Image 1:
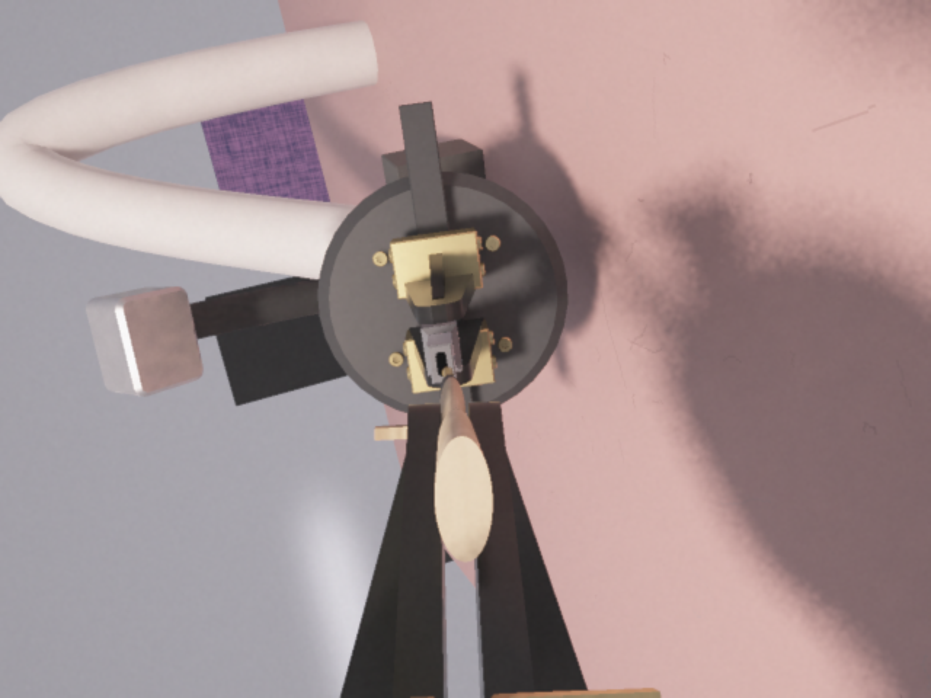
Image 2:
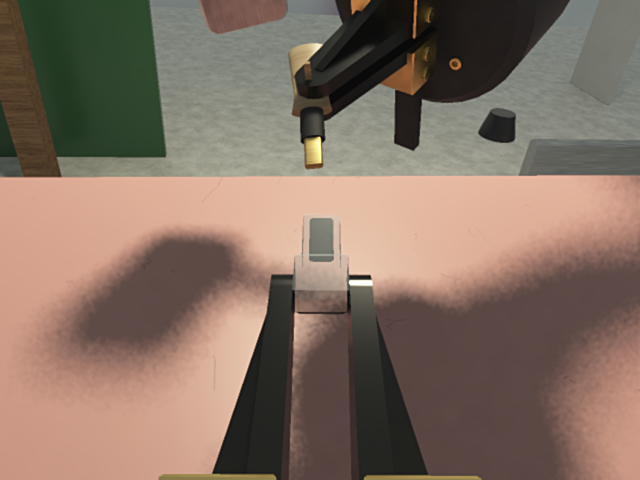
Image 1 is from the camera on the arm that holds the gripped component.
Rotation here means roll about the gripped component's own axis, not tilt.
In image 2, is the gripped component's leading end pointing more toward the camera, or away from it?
toward
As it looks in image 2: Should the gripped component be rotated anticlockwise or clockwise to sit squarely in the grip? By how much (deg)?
1° anticlockwise
